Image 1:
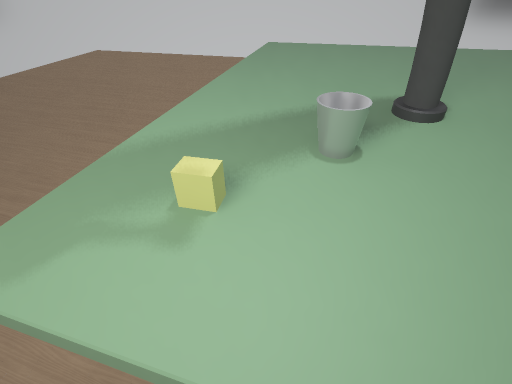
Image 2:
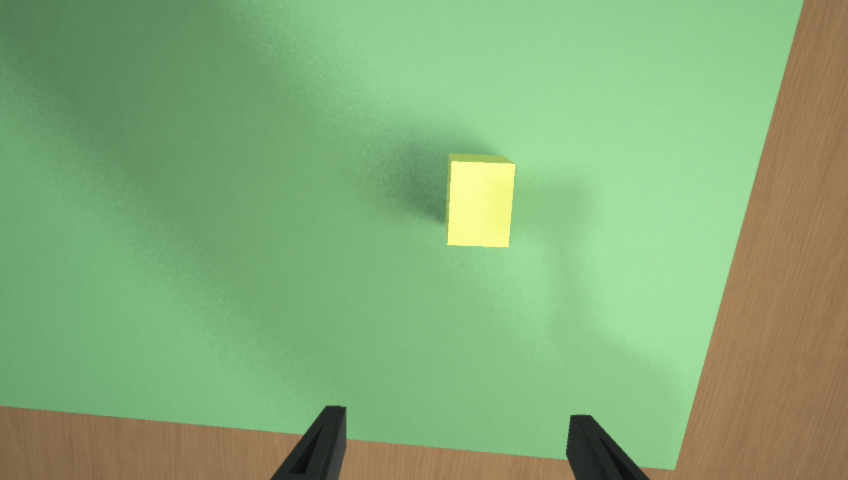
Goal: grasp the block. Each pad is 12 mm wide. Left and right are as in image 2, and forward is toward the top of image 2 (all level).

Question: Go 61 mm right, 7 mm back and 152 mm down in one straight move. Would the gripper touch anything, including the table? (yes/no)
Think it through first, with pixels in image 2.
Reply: Path of the gripper's tip: (457, 430) to (551, 271)
Height above the table: 204 mm to 52 mm
Nothing is in the way.
Answer: no
